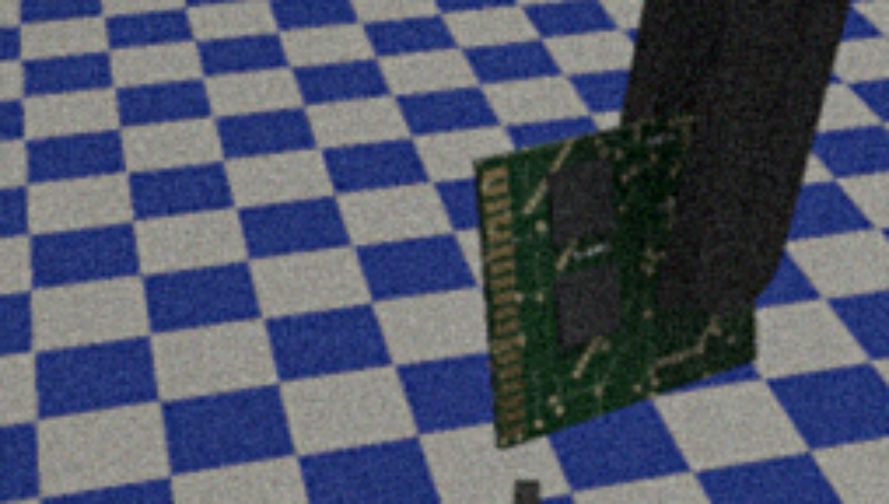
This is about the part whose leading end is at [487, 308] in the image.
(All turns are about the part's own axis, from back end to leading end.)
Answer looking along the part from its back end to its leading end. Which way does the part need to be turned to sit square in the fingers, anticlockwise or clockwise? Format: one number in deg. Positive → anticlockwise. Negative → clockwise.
+15
